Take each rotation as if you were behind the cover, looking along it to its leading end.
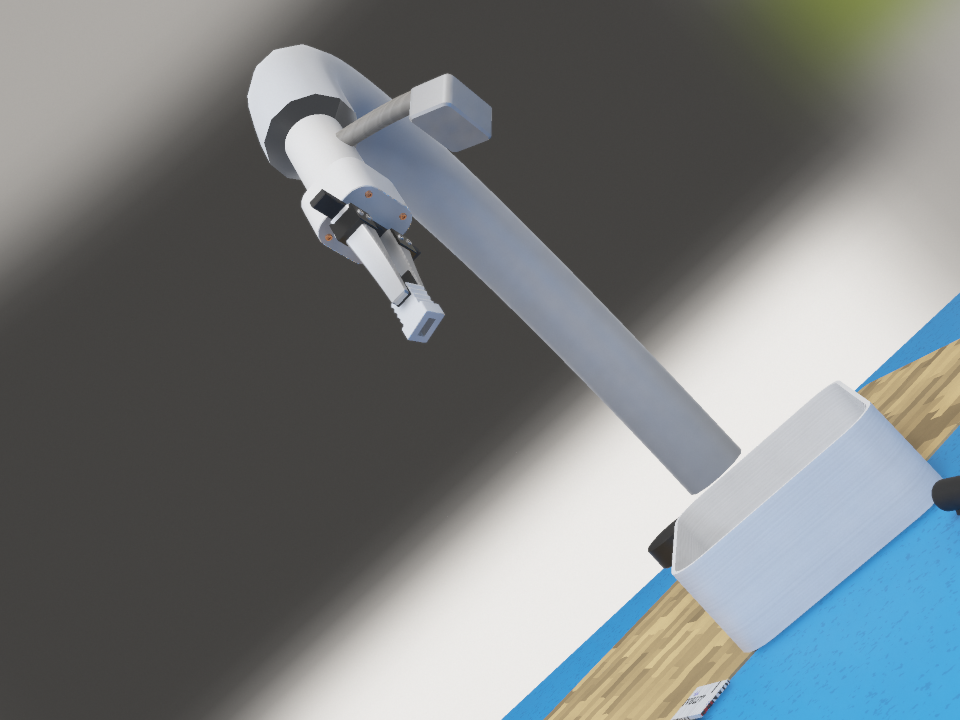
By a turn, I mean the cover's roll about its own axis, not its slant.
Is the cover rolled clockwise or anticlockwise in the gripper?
clockwise

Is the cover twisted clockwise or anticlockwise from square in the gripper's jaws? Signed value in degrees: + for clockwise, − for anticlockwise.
15.0
